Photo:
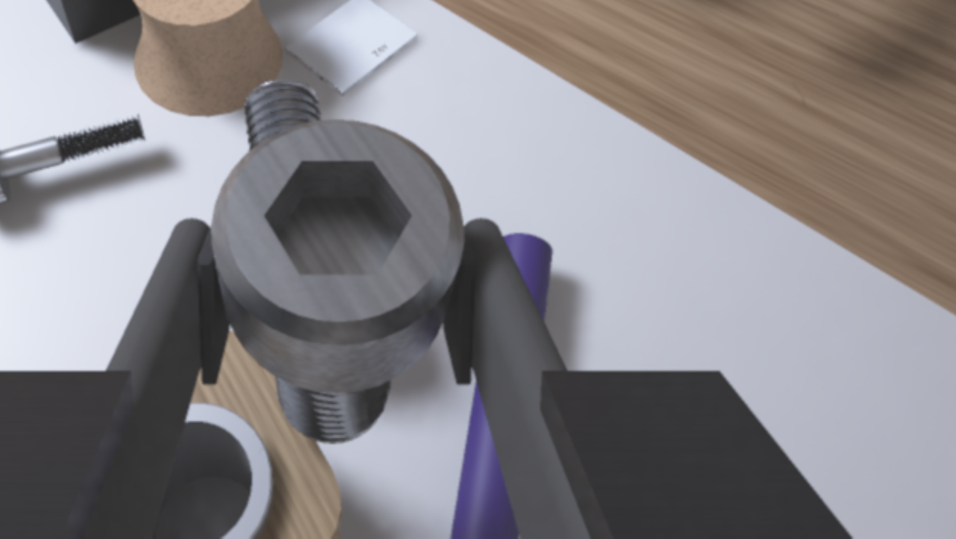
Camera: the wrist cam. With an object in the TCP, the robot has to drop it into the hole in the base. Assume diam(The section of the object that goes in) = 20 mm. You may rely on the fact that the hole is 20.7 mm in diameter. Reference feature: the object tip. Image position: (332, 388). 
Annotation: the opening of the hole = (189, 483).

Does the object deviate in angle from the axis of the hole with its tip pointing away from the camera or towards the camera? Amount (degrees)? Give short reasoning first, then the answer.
If it were straight, the object would be seen about 21° from end-on
It's seen about 19° from end-on
Its rear end leans 21 - 19 = 2° towards the camera, so its tip points away from the camera
Final answer: 2° away
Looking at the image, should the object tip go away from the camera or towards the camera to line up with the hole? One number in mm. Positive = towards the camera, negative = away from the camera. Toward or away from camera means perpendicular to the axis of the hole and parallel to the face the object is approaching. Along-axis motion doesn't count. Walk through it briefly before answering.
Tip at (332, 388), hole at (189, 483)
Gap along the axis ≈ 0.6 mm
Pushed straight in, it lands at (332, 389)
Its miss has a component of 59.6 px away from the camera
Scale that way ≈ 5.85 px/mm
Offset = 59.6 / 5.85 = 10.2 mm
Final answer: 10.2
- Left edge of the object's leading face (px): (281, 399)
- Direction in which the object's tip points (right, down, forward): [-0.01, 0.58, 0.81]
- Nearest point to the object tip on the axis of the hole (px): (189, 482)
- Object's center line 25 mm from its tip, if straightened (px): (331, 326)
